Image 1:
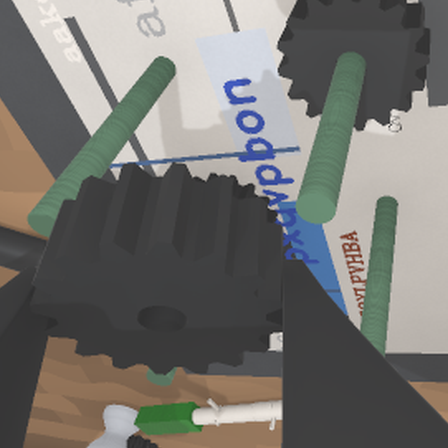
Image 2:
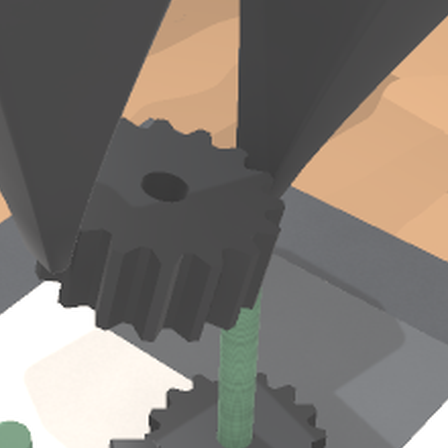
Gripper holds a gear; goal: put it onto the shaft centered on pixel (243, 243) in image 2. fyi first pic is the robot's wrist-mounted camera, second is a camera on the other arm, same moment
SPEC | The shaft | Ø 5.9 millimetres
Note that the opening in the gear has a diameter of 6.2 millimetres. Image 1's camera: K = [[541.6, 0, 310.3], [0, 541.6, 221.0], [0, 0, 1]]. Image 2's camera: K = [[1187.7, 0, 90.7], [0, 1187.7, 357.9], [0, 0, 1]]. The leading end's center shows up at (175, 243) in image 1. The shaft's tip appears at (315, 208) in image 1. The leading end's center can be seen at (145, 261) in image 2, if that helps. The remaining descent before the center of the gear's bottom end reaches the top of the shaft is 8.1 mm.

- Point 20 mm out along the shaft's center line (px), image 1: (287, 321)
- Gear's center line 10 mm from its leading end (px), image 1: (164, 303)
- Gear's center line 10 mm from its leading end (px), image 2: (161, 201)
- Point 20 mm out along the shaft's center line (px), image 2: (249, 128)
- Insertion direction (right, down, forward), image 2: [0.06, 0.69, 0.73]
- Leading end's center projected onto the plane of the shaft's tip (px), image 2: (147, 306)
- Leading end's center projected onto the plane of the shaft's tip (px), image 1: (194, 205)
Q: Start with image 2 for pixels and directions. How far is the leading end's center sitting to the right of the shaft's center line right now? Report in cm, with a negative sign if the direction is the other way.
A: -1.34
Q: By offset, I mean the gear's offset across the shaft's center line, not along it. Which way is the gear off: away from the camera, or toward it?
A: toward
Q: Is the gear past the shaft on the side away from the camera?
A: No
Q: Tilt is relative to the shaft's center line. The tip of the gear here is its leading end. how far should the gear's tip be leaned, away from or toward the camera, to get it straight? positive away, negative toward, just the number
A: +3°
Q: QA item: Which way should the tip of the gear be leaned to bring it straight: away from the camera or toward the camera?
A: The tip should be leaned 3° away from the camera.
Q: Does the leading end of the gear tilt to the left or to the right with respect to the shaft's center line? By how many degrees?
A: 12 deg left
